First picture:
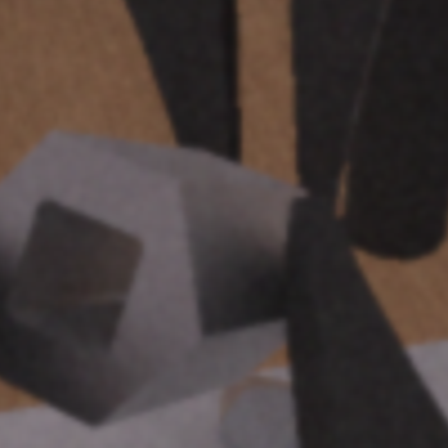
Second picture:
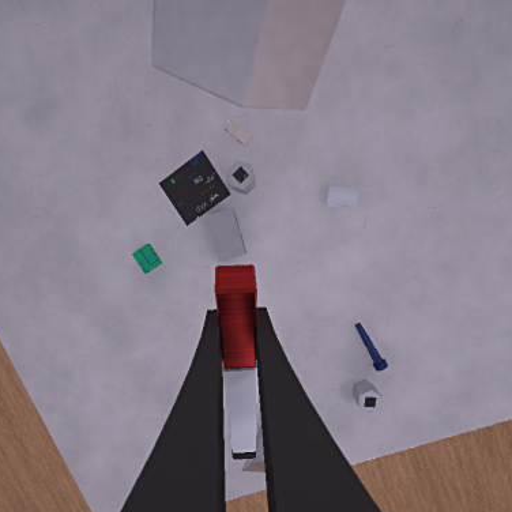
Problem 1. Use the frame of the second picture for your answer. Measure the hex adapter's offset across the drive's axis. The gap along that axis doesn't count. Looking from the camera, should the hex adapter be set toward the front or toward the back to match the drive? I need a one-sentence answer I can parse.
It should be set toward the back.

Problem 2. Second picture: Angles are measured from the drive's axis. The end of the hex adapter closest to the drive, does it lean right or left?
It leans left.
